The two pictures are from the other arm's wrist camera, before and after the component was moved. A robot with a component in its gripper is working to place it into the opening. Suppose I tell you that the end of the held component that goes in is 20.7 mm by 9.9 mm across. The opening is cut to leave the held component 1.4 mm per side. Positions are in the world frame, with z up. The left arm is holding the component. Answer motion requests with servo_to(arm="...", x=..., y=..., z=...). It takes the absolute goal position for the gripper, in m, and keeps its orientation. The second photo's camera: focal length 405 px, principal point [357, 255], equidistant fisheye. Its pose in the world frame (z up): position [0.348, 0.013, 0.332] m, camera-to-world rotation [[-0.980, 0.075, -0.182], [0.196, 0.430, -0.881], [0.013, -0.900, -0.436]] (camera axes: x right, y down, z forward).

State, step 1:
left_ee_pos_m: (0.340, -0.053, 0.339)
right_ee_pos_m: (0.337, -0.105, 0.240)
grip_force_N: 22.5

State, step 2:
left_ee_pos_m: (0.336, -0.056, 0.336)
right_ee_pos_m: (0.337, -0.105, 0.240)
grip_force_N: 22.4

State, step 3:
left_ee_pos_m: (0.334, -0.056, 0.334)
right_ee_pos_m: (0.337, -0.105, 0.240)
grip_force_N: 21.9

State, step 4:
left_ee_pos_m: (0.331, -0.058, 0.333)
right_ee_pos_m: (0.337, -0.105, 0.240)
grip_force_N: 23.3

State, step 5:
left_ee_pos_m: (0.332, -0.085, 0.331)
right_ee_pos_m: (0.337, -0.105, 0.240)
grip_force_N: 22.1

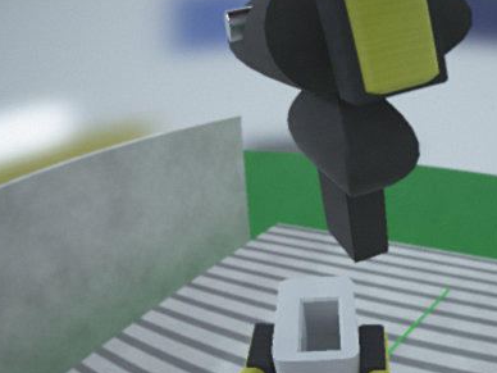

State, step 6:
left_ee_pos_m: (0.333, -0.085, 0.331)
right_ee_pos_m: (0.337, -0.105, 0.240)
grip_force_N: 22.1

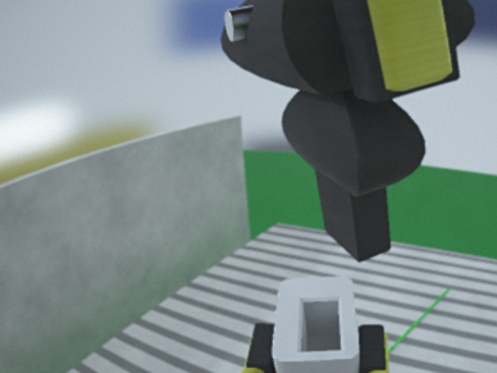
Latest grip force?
22.1 N
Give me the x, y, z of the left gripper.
(0.333, -0.085, 0.331)
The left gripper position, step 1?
(0.340, -0.053, 0.339)
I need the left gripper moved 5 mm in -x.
servo_to(arm="left", x=0.328, y=-0.085, z=0.331)
